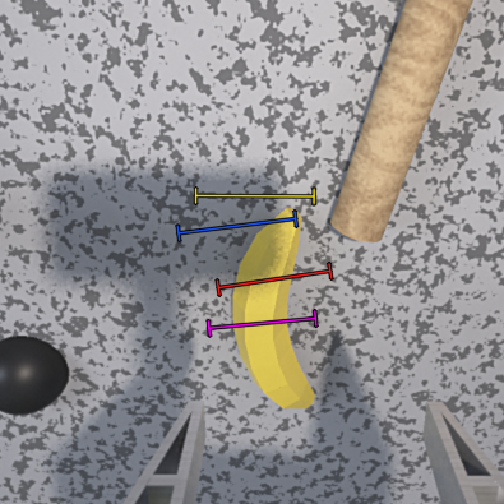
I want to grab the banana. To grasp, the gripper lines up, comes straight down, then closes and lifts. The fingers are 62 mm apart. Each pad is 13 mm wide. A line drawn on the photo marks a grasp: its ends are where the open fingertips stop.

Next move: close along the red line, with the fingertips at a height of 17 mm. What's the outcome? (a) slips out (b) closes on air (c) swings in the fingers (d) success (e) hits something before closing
a
